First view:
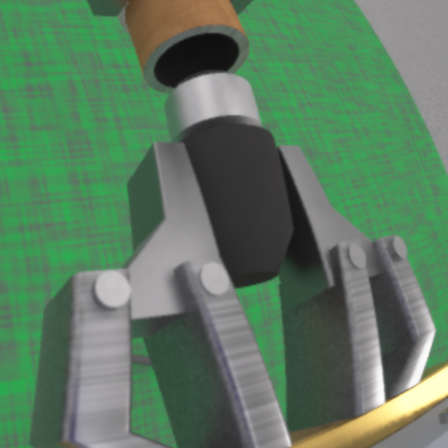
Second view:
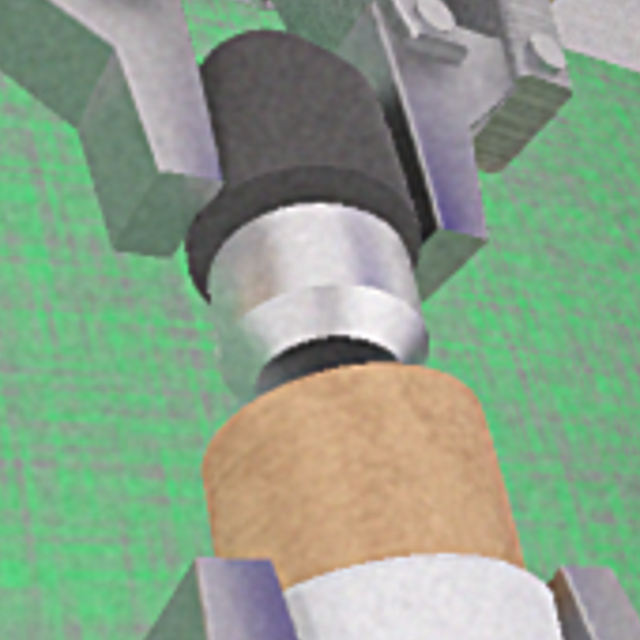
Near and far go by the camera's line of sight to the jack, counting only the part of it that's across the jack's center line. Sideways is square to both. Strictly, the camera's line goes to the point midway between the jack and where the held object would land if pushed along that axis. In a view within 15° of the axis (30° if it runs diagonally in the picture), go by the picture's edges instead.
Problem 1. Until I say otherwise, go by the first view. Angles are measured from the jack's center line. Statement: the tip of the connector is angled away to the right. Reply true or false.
true
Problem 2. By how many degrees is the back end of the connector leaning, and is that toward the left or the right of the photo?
4°, toward the left.
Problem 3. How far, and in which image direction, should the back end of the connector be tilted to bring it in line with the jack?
4° to the right
